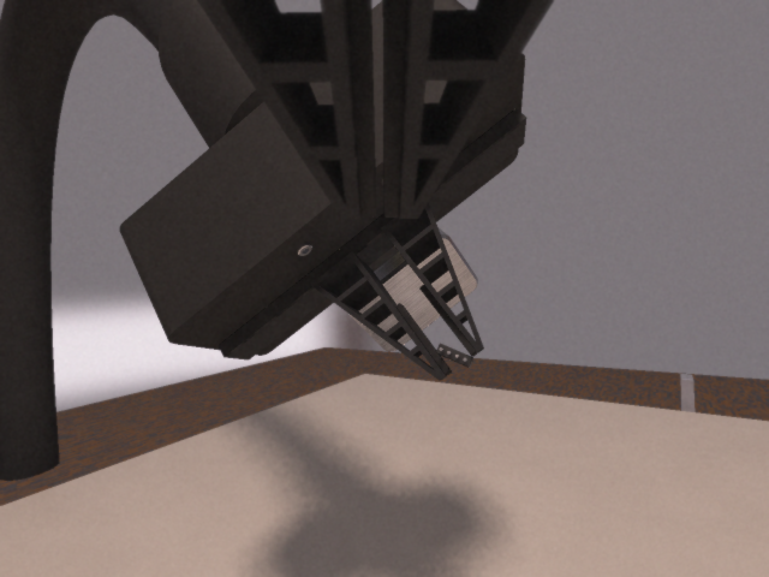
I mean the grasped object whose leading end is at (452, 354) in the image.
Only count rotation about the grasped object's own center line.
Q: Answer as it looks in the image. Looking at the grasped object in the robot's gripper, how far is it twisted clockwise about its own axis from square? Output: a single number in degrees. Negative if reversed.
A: -30
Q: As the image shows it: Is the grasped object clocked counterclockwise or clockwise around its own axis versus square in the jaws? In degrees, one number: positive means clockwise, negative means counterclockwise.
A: -30
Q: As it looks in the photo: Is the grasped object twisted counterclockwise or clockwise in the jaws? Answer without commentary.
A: Counterclockwise
